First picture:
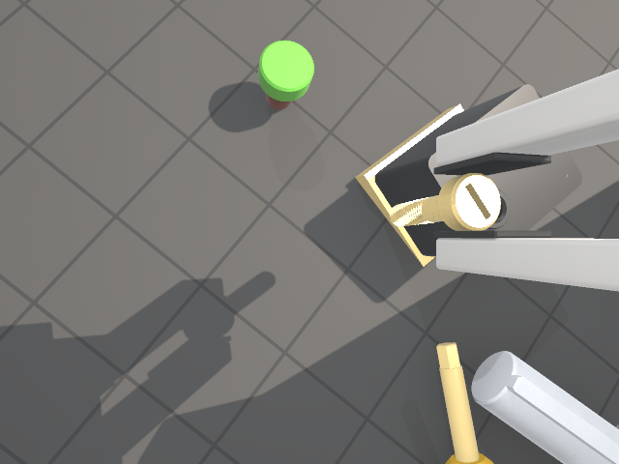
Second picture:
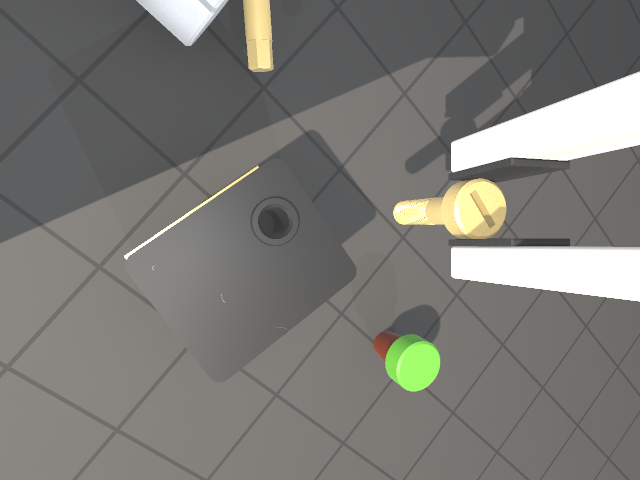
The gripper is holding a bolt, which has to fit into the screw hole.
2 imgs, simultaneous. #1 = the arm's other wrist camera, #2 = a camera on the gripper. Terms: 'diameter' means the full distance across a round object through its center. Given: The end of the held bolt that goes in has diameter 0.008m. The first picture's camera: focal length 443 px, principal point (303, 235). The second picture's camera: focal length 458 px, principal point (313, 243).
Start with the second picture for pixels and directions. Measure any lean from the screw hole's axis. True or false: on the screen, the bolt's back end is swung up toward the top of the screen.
False

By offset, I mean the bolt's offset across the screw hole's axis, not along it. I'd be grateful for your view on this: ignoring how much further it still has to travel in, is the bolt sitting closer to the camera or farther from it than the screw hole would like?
farther

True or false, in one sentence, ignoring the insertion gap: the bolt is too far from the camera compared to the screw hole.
True, it is too far from the camera.

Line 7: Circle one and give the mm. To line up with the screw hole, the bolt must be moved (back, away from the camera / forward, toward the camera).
Forward, toward the camera, 42.6 mm
